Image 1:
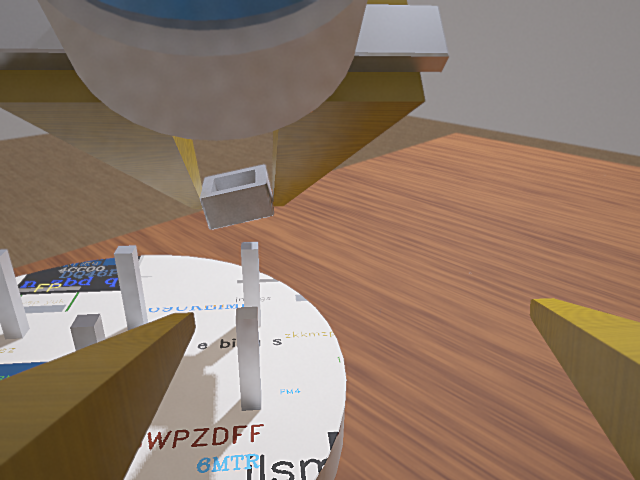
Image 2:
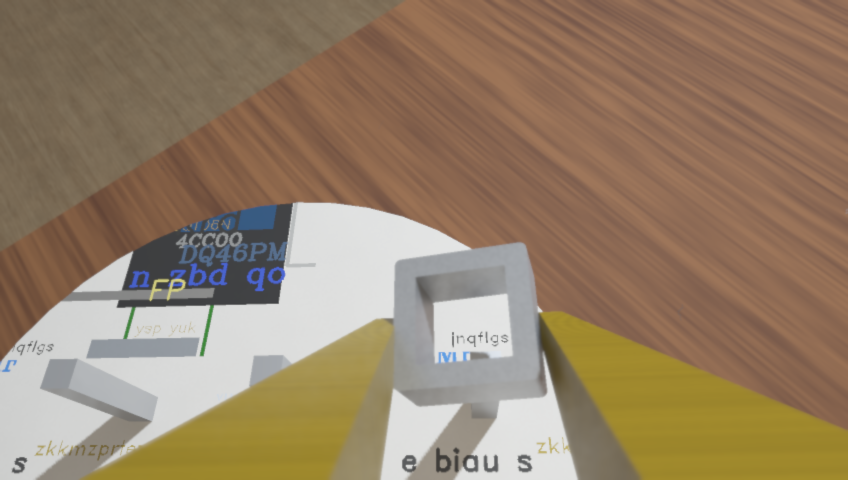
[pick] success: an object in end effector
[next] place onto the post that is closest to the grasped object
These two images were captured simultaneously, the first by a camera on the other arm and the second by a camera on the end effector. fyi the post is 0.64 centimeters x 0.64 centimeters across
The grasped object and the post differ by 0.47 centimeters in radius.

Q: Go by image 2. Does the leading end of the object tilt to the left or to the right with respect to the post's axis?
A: right

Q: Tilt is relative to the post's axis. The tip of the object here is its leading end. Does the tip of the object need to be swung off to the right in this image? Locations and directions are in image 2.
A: No.

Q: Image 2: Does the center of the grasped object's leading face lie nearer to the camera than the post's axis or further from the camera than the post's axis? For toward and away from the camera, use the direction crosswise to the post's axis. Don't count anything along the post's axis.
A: further

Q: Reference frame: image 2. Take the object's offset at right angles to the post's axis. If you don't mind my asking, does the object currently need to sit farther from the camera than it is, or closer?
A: closer

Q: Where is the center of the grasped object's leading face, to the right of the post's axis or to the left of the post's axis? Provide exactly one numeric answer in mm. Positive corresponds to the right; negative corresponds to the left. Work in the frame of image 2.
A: -2.2

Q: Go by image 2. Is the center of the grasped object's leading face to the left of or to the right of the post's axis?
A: left

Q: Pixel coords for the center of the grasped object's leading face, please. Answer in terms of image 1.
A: [242, 210]

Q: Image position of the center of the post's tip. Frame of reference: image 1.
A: [249, 245]

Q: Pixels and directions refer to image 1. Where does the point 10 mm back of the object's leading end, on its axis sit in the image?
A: [235, 186]

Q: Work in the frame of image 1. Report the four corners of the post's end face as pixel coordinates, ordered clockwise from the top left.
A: [241, 242], [258, 241], [258, 249], [240, 249]

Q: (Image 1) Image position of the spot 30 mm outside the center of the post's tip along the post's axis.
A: [246, 170]

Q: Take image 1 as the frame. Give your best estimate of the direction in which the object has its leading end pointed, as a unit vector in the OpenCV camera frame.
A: [0.18, 0.88, 0.44]

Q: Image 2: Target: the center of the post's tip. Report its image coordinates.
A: [486, 366]

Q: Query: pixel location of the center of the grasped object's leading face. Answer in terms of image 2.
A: [475, 337]

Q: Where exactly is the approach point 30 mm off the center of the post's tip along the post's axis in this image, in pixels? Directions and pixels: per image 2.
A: [489, 312]

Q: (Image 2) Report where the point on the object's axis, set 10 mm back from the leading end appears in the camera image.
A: [463, 318]

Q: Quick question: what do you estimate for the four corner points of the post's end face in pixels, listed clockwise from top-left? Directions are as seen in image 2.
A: [469, 351], [500, 351], [502, 382], [470, 382]

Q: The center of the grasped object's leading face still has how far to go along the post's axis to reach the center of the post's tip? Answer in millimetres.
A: 13.8 mm

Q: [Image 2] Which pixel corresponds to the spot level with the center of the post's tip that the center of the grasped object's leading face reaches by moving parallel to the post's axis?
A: [475, 359]

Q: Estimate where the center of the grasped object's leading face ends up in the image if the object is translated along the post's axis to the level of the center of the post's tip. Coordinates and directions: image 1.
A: [244, 244]
